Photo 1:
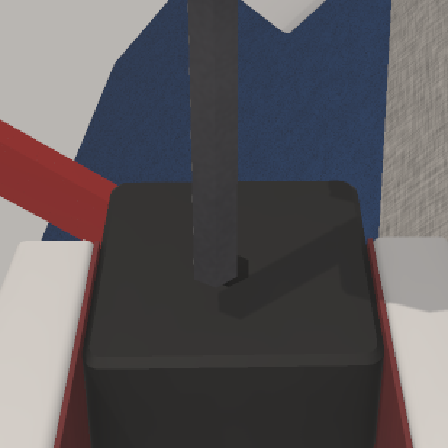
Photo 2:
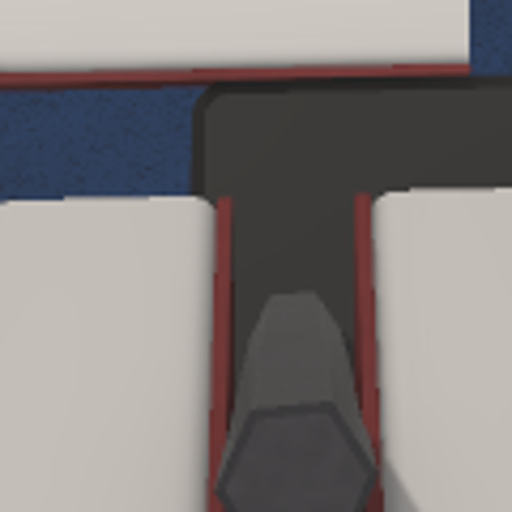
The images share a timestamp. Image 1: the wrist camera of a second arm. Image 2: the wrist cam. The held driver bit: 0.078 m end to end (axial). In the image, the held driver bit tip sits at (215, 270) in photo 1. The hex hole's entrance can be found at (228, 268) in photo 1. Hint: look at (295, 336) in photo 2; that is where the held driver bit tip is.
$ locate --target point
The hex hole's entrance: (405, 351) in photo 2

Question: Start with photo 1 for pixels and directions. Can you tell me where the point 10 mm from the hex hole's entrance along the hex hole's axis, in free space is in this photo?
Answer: (228, 205)
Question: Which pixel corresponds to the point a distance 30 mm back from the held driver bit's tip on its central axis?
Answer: (213, 46)
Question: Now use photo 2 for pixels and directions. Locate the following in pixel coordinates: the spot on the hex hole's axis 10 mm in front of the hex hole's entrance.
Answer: (412, 362)
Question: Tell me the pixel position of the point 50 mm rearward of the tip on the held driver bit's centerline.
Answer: (296, 409)
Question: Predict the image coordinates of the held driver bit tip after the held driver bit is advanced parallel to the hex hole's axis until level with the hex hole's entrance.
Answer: (295, 329)
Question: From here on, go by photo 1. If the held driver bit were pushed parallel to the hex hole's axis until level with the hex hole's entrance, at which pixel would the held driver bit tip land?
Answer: (215, 313)
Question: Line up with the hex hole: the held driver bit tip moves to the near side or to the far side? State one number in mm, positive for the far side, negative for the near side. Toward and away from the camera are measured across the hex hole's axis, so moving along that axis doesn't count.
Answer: 6.9
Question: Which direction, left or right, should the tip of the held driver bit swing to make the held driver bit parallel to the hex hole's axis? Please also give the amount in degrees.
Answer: 0 deg
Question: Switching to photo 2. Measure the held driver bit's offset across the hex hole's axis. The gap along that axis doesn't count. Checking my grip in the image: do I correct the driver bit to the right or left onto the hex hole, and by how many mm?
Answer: Right, 6.9 mm
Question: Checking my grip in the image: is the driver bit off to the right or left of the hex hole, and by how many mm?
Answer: Left, 6.9 mm
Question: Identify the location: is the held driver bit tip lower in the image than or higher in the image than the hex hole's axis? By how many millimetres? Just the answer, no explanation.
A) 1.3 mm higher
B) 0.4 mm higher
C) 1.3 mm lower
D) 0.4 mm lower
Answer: A
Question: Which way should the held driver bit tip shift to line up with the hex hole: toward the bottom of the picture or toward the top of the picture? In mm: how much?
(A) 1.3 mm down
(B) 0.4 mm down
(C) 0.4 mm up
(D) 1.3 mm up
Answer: A
